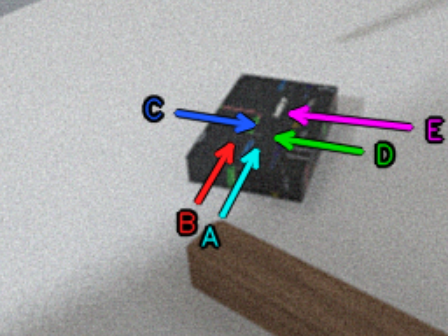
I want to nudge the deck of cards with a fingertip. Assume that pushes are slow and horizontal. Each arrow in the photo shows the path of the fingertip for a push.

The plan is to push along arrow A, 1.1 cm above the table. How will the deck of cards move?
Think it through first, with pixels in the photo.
The push goes from (222, 215) to (256, 151).
In the photo, it goes mostly up.
The center of mass is at (268, 131).
The push's line passes through the center of mass.
Pushing up, through the center of mass, slides it with almost no turn.
Answer: It slides along with almost no turn.
